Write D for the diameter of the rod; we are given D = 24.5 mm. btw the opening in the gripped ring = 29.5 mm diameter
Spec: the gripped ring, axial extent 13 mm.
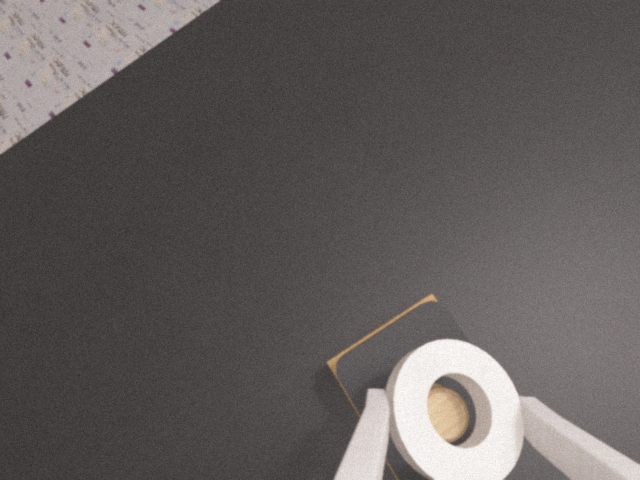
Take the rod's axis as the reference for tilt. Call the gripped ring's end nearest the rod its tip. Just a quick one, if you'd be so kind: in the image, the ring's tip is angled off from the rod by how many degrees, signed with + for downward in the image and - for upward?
+12°
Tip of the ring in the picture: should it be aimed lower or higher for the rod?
higher
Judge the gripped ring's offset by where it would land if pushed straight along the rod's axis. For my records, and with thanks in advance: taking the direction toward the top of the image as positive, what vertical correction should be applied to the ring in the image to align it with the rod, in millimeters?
-4.5 mm
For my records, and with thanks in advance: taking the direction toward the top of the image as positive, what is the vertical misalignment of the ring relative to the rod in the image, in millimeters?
+4.5 mm
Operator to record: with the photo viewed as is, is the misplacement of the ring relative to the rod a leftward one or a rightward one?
Leftward
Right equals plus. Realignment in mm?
1.9 mm
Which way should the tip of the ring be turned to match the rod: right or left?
Right
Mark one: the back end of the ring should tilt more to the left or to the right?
left
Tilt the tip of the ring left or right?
Right
